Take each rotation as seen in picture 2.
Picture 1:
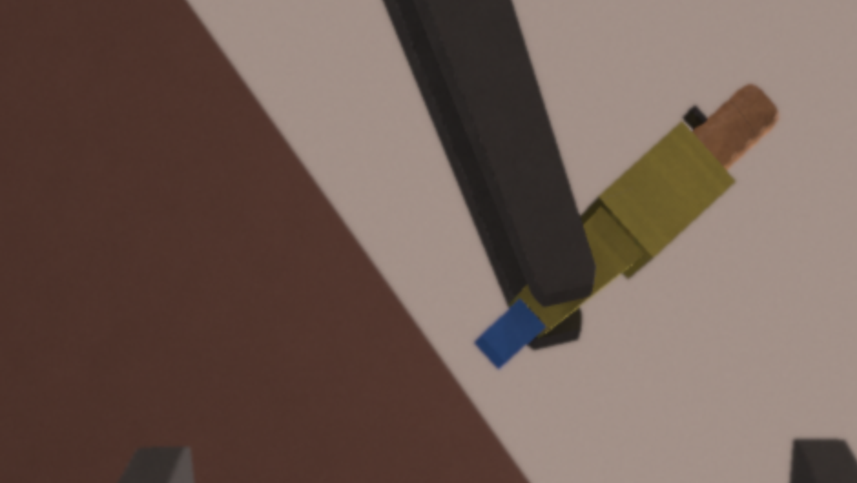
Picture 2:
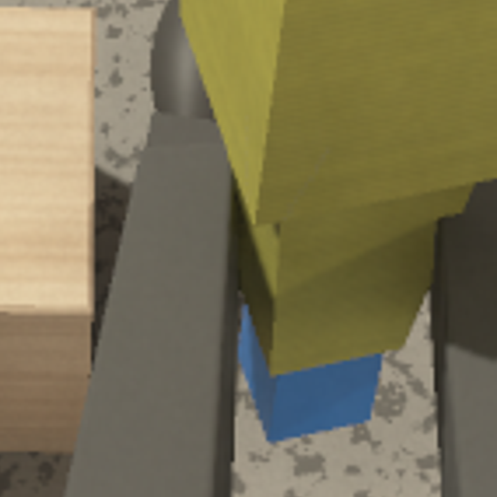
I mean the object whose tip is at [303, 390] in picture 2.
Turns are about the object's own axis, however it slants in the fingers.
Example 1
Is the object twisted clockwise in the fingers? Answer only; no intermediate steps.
No
